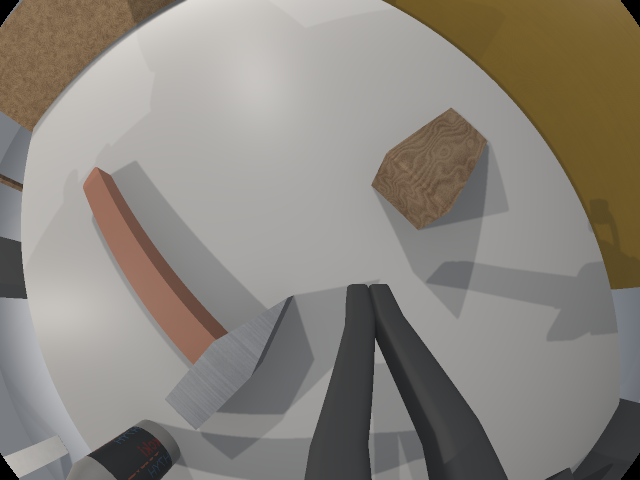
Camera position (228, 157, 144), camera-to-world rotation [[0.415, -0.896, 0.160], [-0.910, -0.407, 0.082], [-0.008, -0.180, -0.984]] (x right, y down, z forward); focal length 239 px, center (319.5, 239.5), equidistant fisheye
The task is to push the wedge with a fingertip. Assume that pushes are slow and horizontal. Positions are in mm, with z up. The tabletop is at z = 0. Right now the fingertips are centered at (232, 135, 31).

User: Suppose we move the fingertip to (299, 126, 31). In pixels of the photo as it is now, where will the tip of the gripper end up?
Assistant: (426, 183)

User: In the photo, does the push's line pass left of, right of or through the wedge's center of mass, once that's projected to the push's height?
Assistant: Through it

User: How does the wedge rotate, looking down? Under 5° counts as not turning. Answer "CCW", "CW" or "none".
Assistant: none

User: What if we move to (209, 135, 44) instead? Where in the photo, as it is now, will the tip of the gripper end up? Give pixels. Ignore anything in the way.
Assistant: (350, 344)

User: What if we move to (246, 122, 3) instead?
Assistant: (386, 278)
